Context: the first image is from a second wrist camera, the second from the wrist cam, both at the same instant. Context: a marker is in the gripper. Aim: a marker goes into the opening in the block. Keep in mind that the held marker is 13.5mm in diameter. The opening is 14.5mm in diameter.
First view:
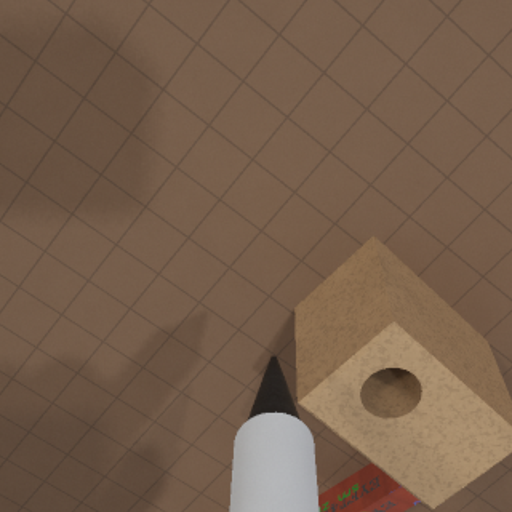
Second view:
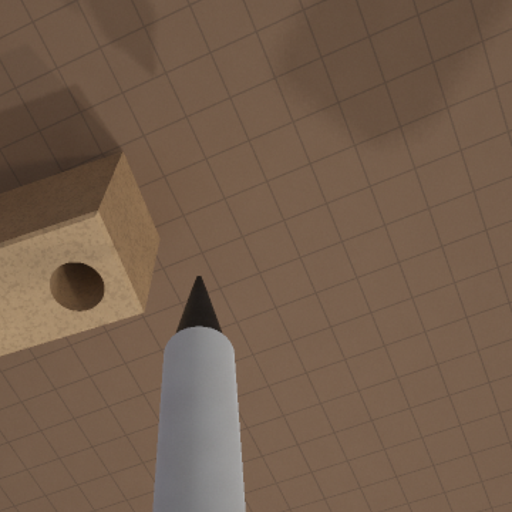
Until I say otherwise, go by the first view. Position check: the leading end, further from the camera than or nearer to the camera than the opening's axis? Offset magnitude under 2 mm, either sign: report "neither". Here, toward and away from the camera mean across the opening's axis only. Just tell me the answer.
nearer

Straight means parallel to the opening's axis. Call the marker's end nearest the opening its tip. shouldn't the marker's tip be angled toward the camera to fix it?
yes

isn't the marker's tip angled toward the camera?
no
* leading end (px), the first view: (273, 358)
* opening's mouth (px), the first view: (391, 393)
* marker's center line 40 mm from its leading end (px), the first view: (274, 479)
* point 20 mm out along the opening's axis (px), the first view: (401, 445)
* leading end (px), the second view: (199, 278)
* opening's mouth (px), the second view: (77, 287)
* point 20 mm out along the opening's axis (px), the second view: (61, 326)
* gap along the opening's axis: 22 mm
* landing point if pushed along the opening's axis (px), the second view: (202, 238)
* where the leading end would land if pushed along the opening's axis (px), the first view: (274, 307)
